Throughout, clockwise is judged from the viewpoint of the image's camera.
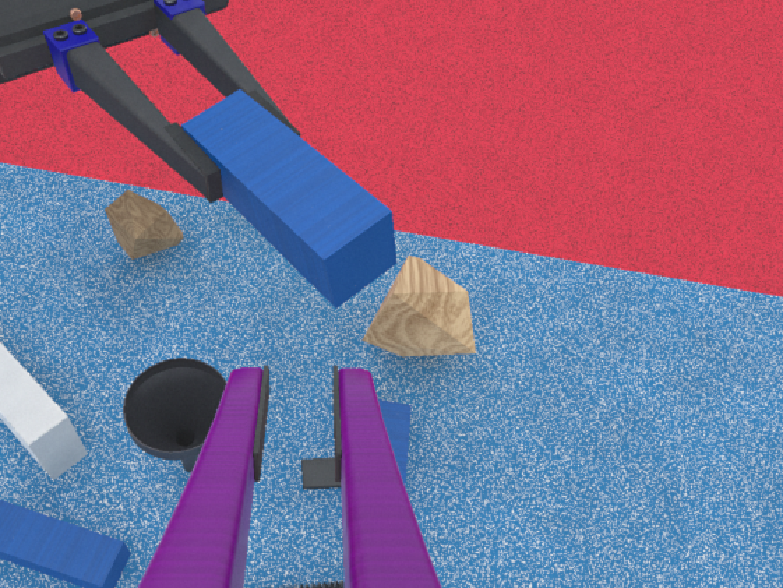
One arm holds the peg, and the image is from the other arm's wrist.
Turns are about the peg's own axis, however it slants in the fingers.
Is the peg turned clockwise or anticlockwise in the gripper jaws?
anticlockwise
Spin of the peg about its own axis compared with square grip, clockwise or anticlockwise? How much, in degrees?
10.1° anticlockwise
